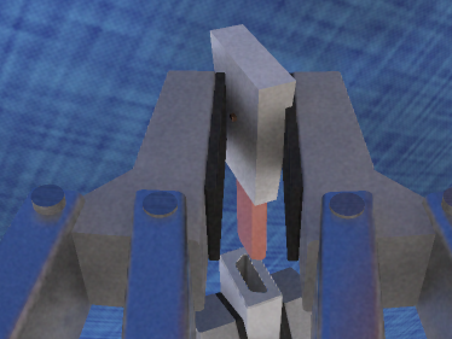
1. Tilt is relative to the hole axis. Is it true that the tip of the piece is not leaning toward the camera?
No
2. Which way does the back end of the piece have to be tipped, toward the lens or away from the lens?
Toward the lens
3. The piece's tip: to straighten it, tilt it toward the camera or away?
Away, by 5.1°.
